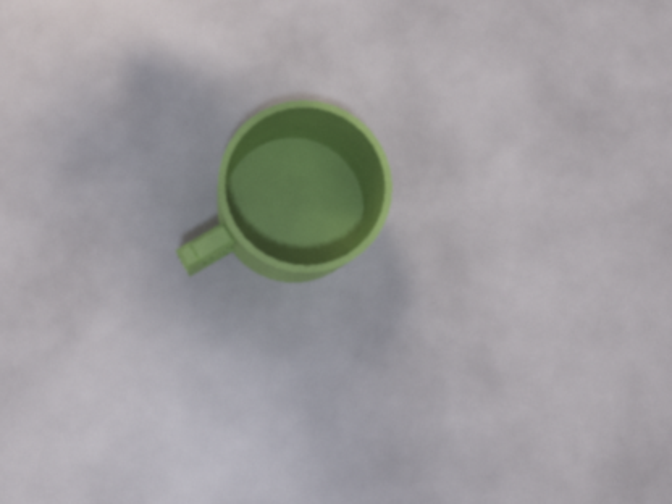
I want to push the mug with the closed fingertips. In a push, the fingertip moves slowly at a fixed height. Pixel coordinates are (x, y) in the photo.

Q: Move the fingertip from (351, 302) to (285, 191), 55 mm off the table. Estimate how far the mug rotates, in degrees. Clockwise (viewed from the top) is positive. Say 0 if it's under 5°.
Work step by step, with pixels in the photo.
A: In the photo, it goes mostly up.
The center of mass is at (288, 204). Projected to the push's height, it's at (291, 197).
The push's line passes through the center of mass.
Pushing up, through the center of mass, slides it with almost no turn.
Answer: 0
